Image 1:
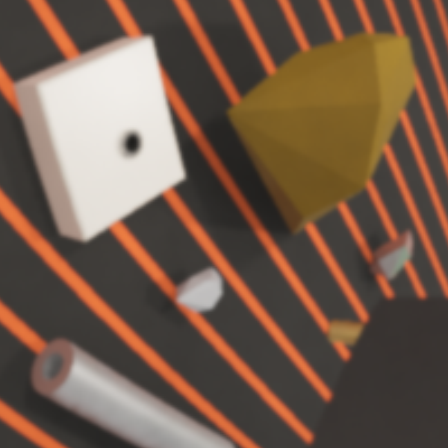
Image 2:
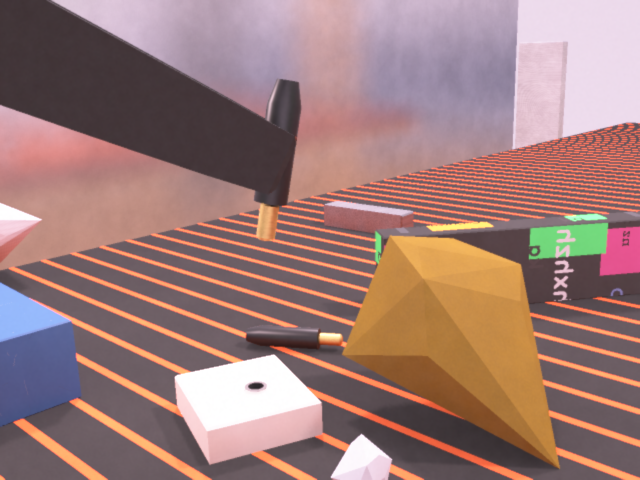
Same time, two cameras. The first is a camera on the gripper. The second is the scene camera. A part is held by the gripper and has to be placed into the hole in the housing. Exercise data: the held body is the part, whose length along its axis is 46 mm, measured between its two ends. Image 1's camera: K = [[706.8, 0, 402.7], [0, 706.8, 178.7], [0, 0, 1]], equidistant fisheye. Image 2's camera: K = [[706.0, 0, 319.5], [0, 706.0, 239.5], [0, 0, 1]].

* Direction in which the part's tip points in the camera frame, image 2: [-0.15, 0.97, 0.17]
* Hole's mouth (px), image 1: [132, 143]
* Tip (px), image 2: [265, 239]
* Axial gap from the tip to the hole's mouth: 67.2 mm
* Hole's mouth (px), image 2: [255, 386]
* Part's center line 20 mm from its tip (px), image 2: [274, 171]
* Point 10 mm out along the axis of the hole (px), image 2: [254, 361]
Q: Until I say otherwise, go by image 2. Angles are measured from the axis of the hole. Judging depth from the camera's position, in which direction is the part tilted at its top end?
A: Away from the camera's position
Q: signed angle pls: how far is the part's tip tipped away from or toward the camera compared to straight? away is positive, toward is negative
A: -4°
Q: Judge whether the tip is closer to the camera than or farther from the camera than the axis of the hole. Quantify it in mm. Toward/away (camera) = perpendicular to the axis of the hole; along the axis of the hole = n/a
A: 42.3 mm closer
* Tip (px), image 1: [330, 331]
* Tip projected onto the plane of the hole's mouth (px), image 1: [150, 280]
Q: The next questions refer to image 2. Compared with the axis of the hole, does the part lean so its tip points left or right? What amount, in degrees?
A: 11 degrees left
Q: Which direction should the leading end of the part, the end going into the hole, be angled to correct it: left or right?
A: right
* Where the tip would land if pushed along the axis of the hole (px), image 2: [275, 445]
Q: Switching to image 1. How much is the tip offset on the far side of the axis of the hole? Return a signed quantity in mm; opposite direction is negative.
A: 18.1
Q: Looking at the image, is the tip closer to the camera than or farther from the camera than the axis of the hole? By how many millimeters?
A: 18.1 mm farther
